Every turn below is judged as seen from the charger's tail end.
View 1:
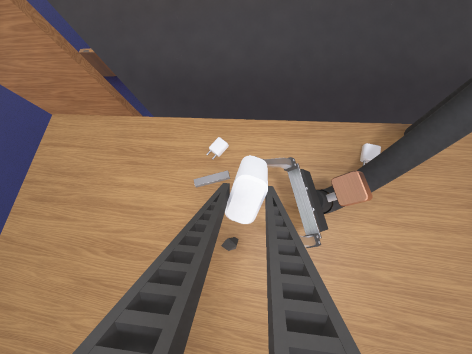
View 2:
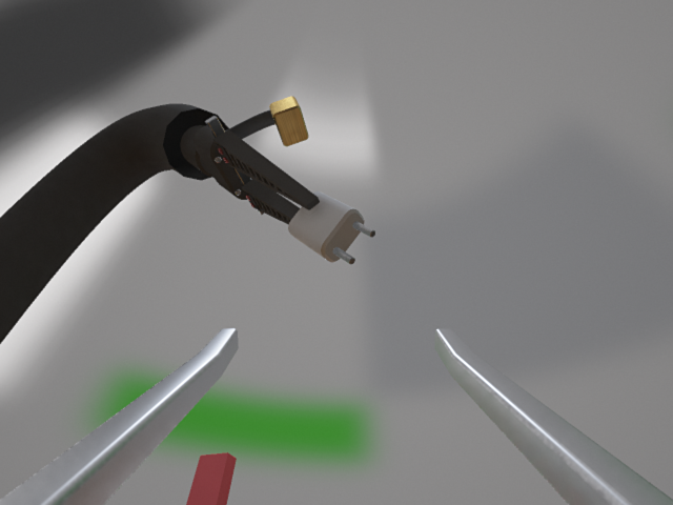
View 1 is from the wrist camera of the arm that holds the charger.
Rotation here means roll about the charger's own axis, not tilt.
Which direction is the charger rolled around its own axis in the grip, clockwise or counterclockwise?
clockwise
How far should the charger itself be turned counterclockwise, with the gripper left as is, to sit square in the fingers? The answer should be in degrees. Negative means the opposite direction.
+17
